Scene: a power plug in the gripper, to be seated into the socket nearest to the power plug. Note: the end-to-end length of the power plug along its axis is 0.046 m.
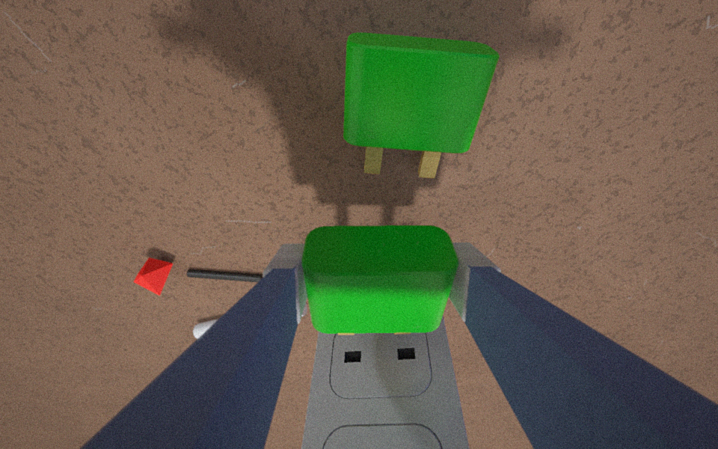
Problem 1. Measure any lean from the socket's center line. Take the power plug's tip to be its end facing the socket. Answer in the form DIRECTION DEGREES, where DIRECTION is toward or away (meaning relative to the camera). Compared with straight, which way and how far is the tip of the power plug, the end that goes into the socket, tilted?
away 3
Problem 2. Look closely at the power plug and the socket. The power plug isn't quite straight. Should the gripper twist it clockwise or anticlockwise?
clockwise
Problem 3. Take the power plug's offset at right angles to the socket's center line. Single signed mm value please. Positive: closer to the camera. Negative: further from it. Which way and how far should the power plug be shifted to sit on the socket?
4.6
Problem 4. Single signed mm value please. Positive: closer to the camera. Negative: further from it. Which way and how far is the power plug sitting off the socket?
-4.6
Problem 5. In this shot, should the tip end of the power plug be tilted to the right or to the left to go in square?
It should be tilted to the right.
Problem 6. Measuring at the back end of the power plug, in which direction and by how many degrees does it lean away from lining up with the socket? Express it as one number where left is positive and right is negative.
-10°
